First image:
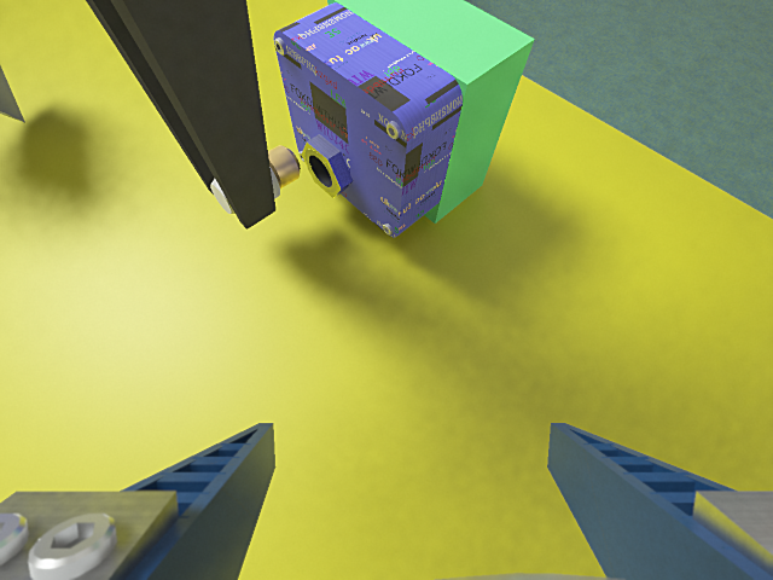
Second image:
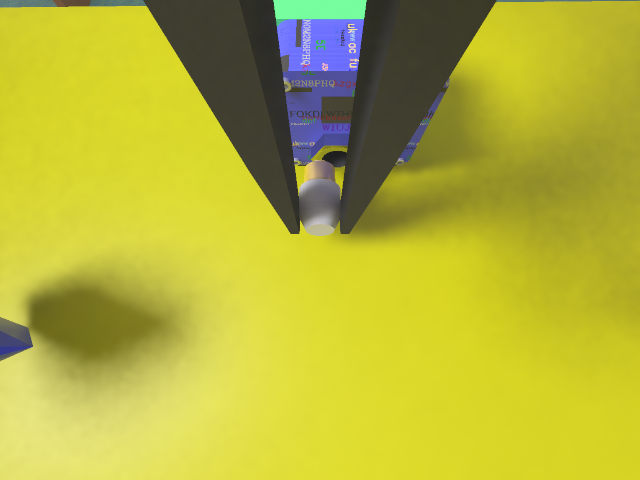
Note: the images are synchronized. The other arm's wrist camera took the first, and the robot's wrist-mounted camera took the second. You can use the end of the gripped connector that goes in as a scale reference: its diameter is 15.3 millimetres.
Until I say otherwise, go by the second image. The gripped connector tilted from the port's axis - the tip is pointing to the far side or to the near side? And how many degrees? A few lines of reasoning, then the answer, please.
If it were straight, the gripped connector would be seen about 58° from end-on
It's seen about 53° from end-on
Its back end leans 58 - 53 = 5° to the near side, so its tip points to the far side
Final answer: far side, 5°
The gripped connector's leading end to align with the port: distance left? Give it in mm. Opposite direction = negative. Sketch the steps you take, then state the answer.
Tip at (319, 166), port at (336, 159)
Gap along the axis ≈ 7.3 mm
Pushed straight in, it lands at (319, 154)
Its miss has a component of 17.1 px left
Scale that way ≈ 1.93 px/mm
Offset = 17.1 / 1.93 = 8.9 mm
Final answer: -8.9
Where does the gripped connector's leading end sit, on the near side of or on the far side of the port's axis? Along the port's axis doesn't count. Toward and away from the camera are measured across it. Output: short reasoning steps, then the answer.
The second image: tip at (319, 166), port at (336, 159)
The first image: tip at (292, 160), port at (320, 171)
Let g be the gap along the axis, d the offset away from the second image's camera, and s the offset to the right in the second image
s ≈ -8.8 mm
In the second image it looks 3.1 mm out along the axis: 0.83 g + 0.55 d + 0.02 s = 3.1
In the first image it looks -10.1 mm across the axis (down is positive): 0.66 d + 0.75 s = -10.1
Solving: g = 7.5 mm, d = -5.3 mm
Final answer: near side
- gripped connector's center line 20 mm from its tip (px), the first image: (253, 181)
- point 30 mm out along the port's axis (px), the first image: (264, 208)
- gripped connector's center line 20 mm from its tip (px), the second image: (319, 201)
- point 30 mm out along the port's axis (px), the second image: (337, 212)
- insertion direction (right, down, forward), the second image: [0.00, -0.95, 0.30]
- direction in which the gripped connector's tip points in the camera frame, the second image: [-0.01, -0.92, 0.38]
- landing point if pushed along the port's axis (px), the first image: (305, 151)
